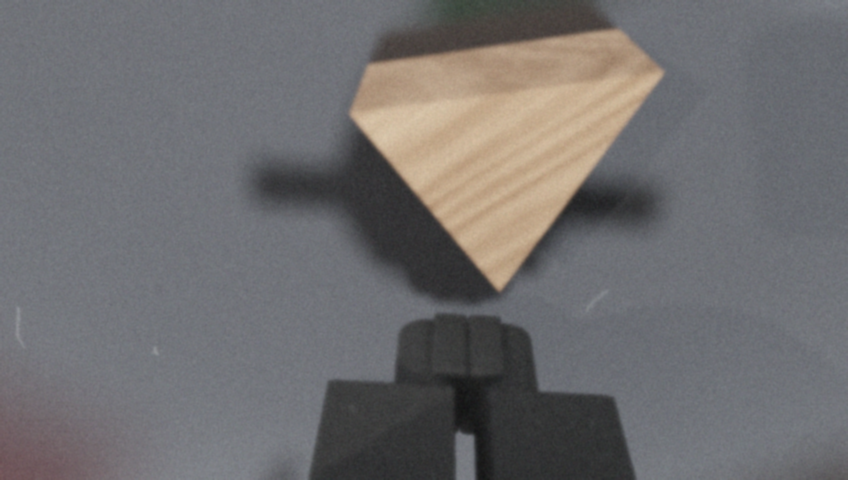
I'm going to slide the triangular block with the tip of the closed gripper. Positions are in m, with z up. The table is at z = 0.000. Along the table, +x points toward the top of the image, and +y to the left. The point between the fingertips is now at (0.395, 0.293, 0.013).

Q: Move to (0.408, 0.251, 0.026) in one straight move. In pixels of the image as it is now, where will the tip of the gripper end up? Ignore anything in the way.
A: (705, 354)

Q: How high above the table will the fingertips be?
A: 0.026 m

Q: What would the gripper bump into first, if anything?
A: Nothing
